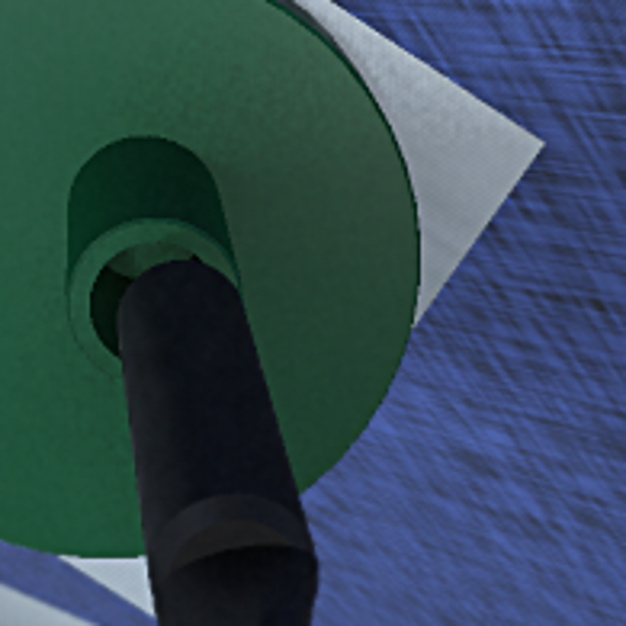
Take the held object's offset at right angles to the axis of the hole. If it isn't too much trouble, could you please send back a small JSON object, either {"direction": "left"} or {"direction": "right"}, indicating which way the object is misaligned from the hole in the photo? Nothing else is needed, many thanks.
{"direction": "right"}
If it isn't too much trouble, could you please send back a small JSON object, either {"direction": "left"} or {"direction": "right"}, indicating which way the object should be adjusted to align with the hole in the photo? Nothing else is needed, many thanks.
{"direction": "left"}
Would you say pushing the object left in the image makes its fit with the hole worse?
No
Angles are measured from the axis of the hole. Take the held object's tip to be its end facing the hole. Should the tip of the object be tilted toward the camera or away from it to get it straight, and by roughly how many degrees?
Away from the camera, 3.2°
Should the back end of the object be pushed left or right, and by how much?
Left, 1.7°
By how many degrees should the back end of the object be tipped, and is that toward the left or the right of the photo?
1.7°, toward the left.
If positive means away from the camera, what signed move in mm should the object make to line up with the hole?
+3.0 mm
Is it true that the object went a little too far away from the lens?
No
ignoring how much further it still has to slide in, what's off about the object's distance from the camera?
it's too close
